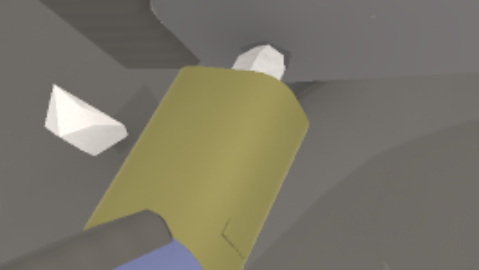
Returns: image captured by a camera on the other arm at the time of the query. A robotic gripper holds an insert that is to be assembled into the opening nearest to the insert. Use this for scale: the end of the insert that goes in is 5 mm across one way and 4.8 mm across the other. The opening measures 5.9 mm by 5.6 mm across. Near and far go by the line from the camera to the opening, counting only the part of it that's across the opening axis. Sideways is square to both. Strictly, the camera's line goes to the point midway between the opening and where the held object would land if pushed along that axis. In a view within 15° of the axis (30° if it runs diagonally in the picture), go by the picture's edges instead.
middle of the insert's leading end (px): x=269, y=54
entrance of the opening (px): x=268, y=55
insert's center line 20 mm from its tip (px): x=187, y=208
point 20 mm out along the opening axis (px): x=239, y=227
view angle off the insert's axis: 56 degrees
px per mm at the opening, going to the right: 9.7
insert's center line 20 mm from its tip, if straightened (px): x=240, y=229
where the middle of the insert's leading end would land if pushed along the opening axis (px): x=270, y=50

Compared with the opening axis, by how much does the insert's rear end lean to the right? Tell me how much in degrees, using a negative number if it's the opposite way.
-14

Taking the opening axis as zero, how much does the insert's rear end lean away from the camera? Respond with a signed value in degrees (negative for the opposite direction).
-6

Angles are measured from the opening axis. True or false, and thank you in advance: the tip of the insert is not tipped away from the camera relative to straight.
False

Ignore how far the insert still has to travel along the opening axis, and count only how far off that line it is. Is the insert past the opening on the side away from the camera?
No

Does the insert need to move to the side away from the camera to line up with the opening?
Yes
